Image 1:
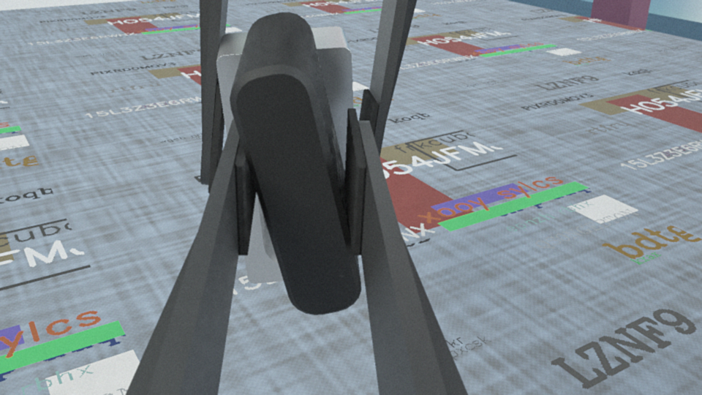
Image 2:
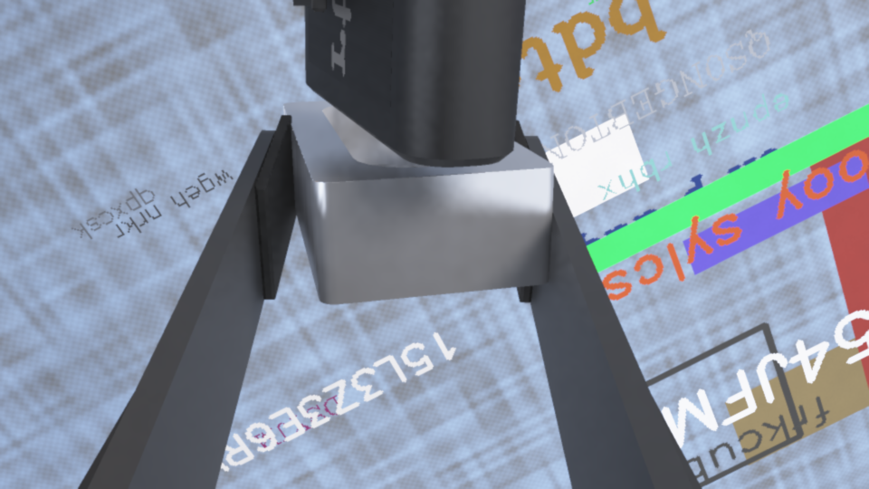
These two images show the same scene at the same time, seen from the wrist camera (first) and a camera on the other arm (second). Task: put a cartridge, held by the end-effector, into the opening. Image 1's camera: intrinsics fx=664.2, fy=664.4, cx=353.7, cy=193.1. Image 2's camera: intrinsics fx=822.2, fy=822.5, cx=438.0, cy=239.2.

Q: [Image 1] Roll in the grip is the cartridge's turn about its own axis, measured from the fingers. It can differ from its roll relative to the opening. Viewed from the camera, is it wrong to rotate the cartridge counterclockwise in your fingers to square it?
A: Yes

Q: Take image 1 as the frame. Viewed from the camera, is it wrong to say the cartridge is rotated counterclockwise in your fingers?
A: No

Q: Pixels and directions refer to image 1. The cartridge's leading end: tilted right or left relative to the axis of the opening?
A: right

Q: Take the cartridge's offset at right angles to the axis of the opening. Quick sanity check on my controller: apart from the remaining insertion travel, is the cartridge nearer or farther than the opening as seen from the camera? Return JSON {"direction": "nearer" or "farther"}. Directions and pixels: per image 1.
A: {"direction": "nearer"}

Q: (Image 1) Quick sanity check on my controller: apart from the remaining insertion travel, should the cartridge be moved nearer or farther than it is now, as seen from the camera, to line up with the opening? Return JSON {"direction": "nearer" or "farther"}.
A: {"direction": "farther"}

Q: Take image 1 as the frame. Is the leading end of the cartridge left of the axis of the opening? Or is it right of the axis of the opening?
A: right

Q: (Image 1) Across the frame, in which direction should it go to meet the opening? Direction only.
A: left

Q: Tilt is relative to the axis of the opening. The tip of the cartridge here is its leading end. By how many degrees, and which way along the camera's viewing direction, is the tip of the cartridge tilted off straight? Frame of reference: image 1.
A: 3.4° away from the camera

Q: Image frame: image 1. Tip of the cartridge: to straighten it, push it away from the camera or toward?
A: Toward

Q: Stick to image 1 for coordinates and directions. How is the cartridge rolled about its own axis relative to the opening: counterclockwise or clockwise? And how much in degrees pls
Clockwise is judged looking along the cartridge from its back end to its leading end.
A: counterclockwise, 9.2°

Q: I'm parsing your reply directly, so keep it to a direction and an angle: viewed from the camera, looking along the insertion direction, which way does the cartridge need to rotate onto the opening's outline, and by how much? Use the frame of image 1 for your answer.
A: clockwise 9.2°
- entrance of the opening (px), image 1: (293, 177)
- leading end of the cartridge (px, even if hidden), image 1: (301, 122)
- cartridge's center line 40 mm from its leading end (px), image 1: (301, 203)
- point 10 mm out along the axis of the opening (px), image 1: (294, 197)
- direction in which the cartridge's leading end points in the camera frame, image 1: [-0.07, -0.47, 0.88]
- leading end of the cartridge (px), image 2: (394, 118)
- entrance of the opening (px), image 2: (395, 128)
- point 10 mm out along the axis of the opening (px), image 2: (393, 65)
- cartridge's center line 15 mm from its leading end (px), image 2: (397, 8)
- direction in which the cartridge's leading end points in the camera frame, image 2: [-0.05, 0.93, 0.35]
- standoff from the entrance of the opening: 5 mm
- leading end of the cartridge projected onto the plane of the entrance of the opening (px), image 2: (395, 150)
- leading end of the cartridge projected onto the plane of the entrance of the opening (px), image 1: (300, 114)

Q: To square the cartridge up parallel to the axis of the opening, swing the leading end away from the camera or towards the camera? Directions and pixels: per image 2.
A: towards

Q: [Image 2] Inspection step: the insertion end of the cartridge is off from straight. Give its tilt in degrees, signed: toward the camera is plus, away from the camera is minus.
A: -2.9°
